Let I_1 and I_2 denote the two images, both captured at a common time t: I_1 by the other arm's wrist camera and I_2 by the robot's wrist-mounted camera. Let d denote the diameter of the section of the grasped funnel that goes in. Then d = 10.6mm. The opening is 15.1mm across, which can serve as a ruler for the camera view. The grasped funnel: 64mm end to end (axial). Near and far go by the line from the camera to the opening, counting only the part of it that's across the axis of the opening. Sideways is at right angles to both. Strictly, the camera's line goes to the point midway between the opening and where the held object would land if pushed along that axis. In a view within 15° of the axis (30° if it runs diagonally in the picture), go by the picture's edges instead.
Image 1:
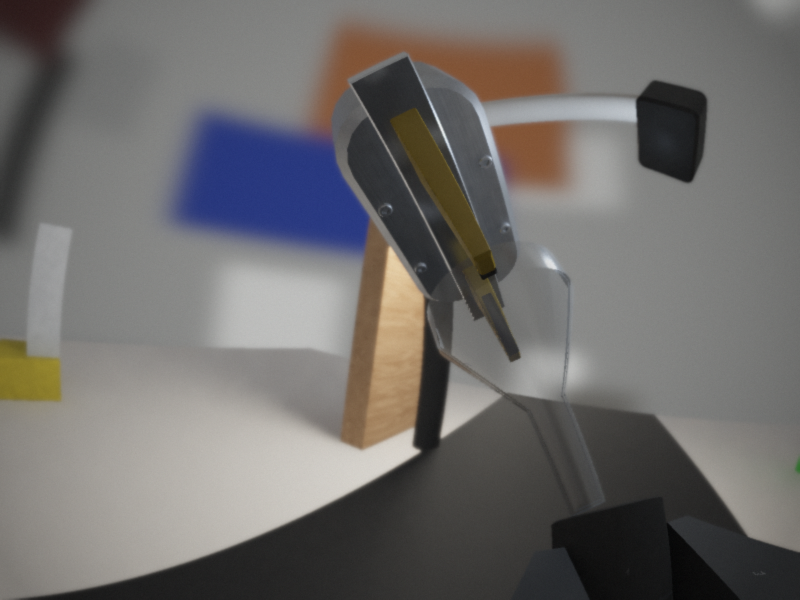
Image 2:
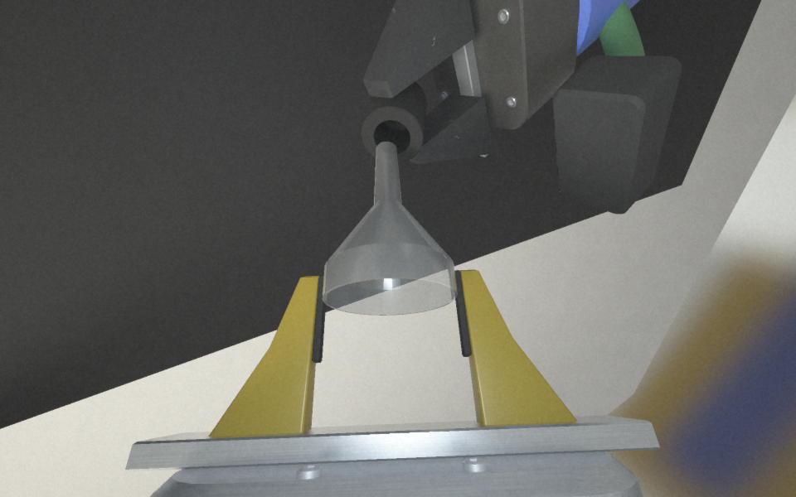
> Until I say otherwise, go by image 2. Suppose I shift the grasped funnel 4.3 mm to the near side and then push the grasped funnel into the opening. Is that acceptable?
No. Swing the grasped funnel's back end 11.4° left and 11.4° to the near side, pivoting on its tip. Then make that move, and push it straight in.
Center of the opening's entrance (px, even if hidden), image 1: [607, 512]
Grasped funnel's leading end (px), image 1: [588, 508]
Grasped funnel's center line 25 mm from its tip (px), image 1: [551, 415]
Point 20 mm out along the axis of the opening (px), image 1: [594, 431]
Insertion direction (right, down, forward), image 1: [-0.08, 0.72, -0.69]
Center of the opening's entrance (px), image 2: [392, 138]
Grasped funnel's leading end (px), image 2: [386, 149]
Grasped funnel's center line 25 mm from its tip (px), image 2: [387, 199]
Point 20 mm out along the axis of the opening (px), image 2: [385, 167]
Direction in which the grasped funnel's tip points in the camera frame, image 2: [-0.04, -0.90, 0.43]
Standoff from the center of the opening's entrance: 2.1 mm
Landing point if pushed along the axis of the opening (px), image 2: [387, 146]
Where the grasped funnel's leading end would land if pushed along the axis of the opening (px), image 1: [589, 517]

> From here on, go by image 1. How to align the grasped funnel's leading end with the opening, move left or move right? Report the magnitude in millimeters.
4.2 mm right

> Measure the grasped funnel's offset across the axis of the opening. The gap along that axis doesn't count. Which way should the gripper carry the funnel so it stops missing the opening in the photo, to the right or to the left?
It should carry it to the right.

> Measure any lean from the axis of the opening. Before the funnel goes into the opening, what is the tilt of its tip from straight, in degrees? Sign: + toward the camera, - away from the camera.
-10.1°

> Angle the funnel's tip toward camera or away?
toward
